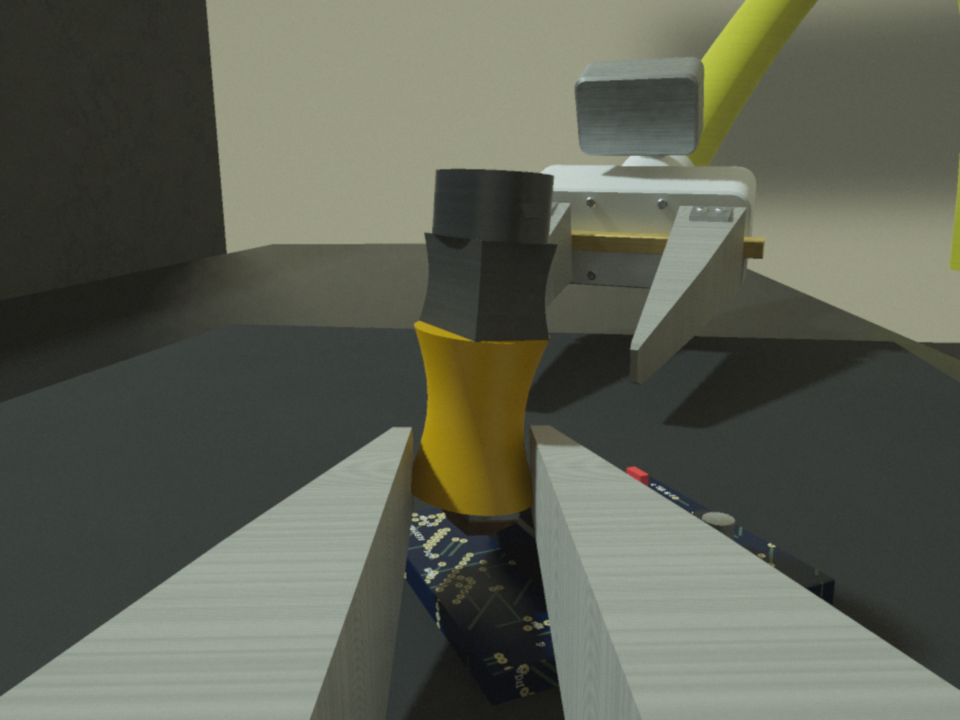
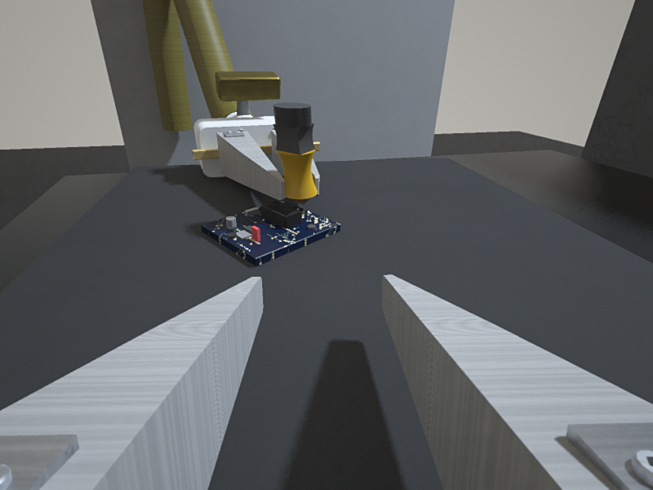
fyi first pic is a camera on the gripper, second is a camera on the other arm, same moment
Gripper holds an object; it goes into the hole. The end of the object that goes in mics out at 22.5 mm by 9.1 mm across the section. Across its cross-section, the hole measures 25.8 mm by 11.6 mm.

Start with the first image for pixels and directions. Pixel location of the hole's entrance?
[547, 515]
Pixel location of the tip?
[467, 526]
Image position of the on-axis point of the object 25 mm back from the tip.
[476, 404]
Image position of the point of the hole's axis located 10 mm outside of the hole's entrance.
[548, 469]
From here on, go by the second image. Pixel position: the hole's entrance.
[280, 208]
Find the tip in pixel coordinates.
[300, 202]
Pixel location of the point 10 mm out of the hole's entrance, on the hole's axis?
[280, 195]
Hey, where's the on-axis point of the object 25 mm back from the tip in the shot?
[297, 169]
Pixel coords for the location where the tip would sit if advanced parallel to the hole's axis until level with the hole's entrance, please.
[300, 202]
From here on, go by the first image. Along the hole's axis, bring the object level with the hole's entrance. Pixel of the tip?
[467, 529]
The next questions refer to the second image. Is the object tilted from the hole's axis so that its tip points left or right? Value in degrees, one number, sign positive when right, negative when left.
4
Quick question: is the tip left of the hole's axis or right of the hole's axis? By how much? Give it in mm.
14.2 mm right
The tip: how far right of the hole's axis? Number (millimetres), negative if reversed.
14.2
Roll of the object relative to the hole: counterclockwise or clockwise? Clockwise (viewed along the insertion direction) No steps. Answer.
Counterclockwise
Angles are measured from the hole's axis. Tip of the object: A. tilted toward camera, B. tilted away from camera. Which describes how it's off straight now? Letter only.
B
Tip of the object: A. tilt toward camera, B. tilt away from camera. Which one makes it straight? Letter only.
A
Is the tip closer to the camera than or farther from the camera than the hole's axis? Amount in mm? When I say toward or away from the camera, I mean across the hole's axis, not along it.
10.4 mm farther
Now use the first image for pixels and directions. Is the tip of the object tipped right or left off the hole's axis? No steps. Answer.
Left
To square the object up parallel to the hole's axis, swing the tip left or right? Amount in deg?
5° right
